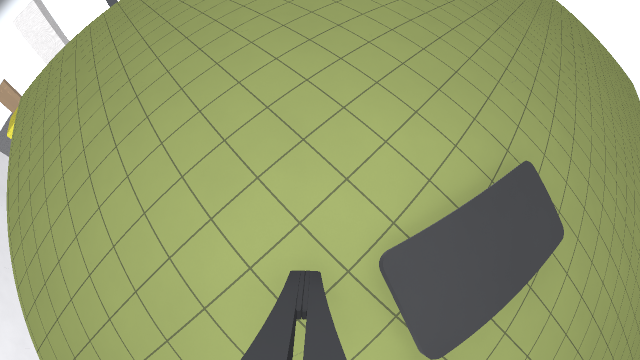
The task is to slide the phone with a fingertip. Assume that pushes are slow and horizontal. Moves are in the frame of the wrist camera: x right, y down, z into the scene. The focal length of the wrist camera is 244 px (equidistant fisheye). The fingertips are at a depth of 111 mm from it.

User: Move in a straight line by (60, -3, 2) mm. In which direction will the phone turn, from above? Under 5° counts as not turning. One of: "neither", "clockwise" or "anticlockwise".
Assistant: neither

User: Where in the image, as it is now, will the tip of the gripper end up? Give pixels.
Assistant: (423, 262)
